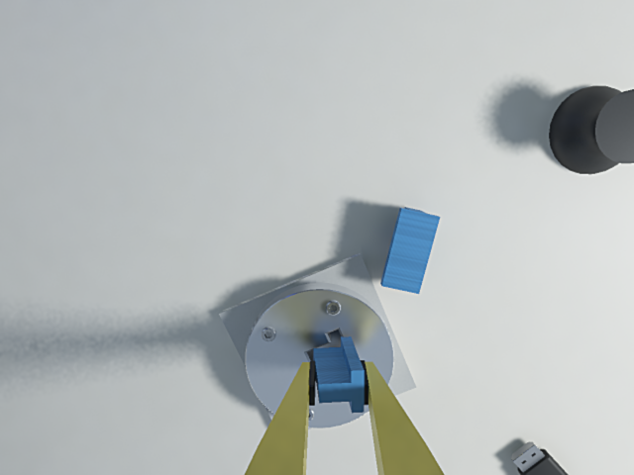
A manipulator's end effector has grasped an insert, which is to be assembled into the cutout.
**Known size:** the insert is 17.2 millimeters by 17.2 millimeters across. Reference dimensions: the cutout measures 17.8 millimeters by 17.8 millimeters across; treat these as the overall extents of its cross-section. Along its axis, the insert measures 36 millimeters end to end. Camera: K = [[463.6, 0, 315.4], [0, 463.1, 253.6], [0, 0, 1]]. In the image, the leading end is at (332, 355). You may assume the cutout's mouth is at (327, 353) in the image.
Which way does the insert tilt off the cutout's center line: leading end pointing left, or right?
Left
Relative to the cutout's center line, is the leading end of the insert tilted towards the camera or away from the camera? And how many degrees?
Away, 1°
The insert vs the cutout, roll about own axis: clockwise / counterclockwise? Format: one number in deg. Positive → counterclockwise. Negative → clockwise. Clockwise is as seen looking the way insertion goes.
-22
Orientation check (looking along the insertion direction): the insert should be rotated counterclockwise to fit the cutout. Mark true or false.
True
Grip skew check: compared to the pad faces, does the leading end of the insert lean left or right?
Left
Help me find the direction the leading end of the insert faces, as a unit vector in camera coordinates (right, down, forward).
[-0.06, -0.18, 0.98]
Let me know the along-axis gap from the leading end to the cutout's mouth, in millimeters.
3.9 mm
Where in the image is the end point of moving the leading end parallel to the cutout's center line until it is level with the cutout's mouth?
(332, 351)
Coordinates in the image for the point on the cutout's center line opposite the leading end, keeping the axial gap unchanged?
(328, 357)
